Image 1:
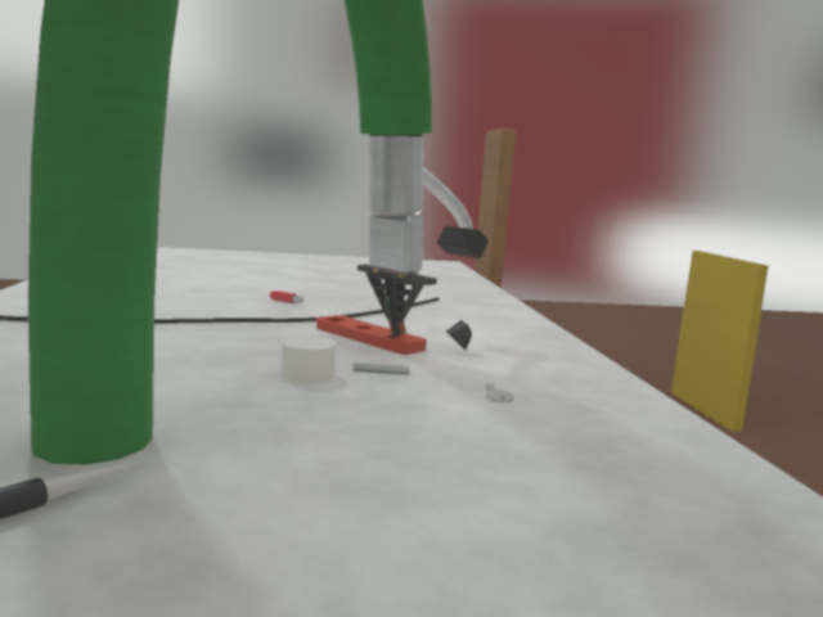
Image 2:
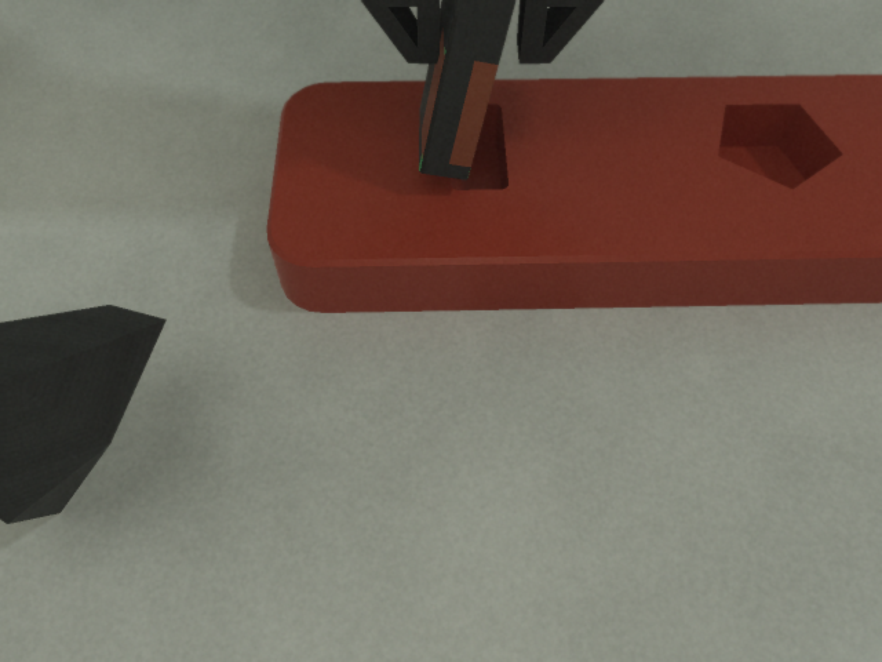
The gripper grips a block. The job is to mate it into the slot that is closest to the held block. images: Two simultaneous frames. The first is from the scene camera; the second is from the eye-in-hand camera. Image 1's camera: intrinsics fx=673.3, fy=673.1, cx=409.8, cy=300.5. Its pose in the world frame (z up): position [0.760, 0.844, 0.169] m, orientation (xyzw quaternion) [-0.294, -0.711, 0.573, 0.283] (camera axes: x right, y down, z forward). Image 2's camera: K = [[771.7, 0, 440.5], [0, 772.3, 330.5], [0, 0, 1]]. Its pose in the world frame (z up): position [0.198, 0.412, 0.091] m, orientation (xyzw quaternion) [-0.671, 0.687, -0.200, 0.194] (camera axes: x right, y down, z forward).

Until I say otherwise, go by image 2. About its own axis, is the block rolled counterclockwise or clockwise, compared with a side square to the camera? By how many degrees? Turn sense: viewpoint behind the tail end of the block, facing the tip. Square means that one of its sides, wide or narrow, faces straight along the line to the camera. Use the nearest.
8° counterclockwise
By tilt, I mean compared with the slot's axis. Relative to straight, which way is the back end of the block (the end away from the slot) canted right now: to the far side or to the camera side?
Far side
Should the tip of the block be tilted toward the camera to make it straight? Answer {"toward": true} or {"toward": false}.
{"toward": false}
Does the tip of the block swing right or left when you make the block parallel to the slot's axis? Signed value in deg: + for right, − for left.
11
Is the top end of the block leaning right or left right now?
Right
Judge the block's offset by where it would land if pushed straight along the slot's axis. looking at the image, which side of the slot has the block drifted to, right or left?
left
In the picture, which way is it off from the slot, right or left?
left
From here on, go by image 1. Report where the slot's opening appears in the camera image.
(393, 336)
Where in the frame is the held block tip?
(399, 334)
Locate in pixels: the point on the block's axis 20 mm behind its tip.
(394, 315)
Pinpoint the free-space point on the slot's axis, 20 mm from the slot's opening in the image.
(395, 316)
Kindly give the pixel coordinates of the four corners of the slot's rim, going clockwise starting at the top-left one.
(385, 336), (396, 334), (402, 335), (390, 338)
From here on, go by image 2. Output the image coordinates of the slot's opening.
(477, 145)
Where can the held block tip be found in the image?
(442, 144)
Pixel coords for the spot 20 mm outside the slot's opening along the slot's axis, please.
(483, 24)
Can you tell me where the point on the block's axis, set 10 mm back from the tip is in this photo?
(457, 79)
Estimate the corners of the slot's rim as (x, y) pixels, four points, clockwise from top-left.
(447, 104), (501, 103), (509, 189), (450, 190)
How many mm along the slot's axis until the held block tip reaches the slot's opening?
2.2 mm
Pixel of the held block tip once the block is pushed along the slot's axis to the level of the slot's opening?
(442, 155)
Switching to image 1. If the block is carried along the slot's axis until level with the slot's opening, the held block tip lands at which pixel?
(399, 336)
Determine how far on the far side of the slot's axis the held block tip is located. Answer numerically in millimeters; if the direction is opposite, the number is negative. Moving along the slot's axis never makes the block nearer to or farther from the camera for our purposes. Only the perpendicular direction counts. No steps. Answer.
-2.0
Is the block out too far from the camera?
No
